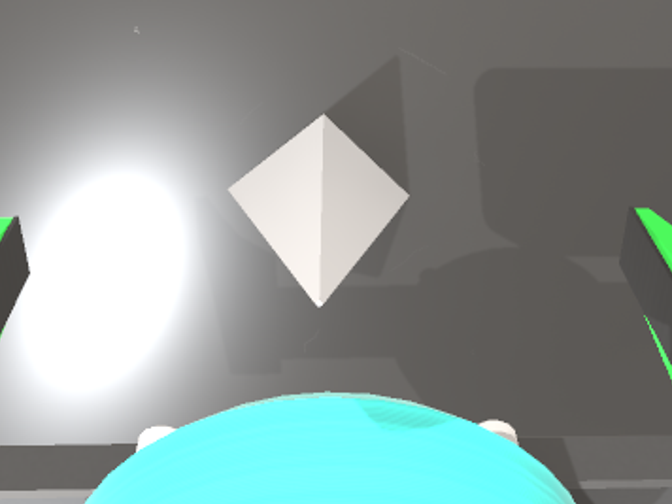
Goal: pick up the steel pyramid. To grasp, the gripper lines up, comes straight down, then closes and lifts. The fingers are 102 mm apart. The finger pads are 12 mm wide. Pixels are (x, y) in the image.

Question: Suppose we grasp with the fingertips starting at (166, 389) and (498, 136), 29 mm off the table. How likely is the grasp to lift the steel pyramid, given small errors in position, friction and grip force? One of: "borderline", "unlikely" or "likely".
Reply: likely
